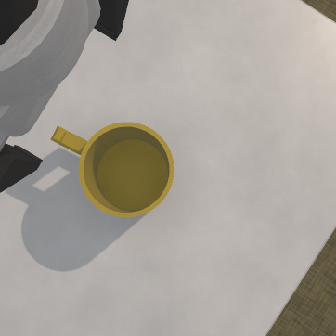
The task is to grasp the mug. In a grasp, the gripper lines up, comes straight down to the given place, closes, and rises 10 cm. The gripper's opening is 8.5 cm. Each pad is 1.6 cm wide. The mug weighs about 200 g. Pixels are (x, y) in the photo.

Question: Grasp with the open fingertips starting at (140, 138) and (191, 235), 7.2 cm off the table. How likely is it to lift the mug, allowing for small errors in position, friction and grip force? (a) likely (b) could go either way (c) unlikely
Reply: c
